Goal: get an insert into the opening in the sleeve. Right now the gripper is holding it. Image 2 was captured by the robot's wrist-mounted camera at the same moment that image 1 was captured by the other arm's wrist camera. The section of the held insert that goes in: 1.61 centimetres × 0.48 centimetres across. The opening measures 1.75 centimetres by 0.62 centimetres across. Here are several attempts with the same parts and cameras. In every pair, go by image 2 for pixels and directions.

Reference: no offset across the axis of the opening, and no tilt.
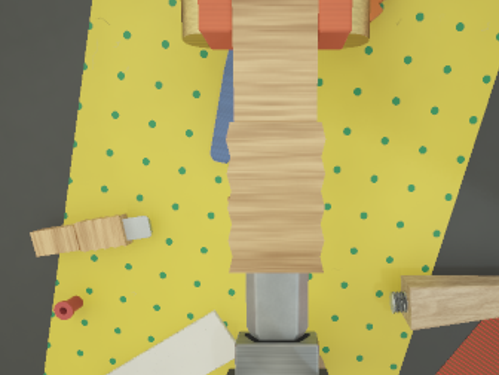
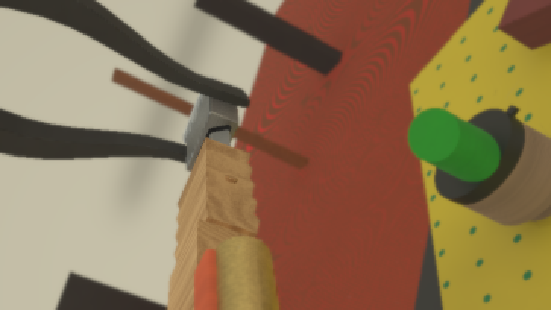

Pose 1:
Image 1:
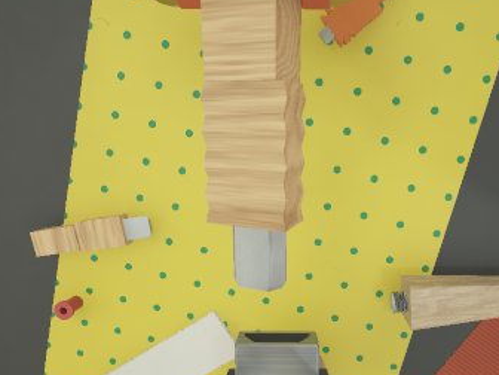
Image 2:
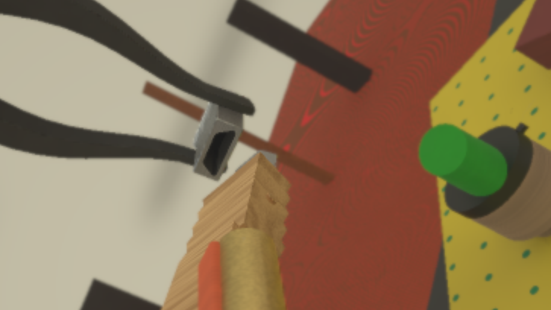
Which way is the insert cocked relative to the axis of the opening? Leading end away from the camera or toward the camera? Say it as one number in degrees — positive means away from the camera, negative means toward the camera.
2
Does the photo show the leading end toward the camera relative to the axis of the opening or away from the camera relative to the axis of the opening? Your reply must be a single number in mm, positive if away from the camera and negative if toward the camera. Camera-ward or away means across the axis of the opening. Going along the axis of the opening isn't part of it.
-2
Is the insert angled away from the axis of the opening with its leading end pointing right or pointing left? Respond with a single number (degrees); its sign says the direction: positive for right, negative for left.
7
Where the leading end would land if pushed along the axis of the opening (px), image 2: (252, 147)
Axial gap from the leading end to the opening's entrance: 11 mm

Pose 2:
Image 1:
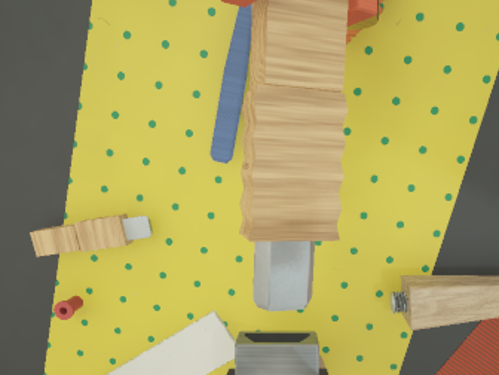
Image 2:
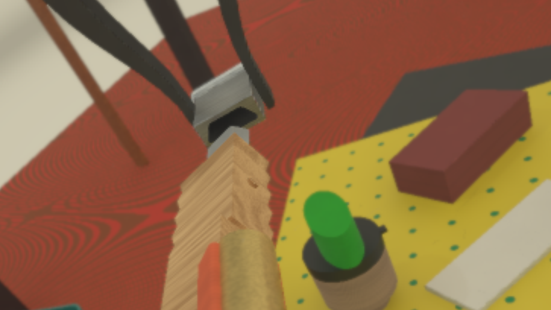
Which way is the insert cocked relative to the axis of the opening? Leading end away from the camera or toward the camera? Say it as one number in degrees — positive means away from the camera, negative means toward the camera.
-1
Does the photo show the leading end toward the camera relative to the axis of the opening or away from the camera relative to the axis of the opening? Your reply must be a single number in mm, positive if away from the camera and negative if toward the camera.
2
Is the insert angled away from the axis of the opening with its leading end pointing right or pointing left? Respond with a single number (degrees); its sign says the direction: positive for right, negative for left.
2
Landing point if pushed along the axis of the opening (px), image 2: (225, 128)
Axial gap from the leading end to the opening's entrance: 8 mm
